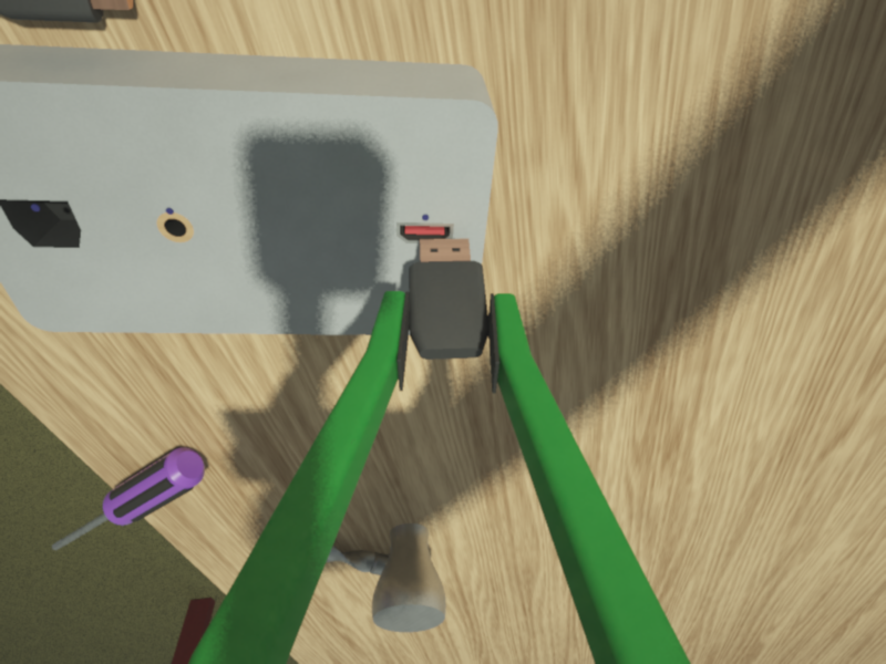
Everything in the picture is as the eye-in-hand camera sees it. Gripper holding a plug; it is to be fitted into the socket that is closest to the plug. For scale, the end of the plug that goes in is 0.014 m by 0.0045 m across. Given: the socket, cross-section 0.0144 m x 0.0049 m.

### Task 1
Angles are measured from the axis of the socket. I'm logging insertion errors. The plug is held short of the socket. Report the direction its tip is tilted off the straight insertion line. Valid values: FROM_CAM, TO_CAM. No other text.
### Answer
TO_CAM
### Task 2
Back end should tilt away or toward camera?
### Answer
toward
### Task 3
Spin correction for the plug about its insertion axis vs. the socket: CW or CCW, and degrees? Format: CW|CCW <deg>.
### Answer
CW 2.4
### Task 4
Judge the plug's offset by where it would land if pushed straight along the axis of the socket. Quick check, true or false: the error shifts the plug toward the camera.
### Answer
False
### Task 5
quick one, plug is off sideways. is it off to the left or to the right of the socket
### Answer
to the right
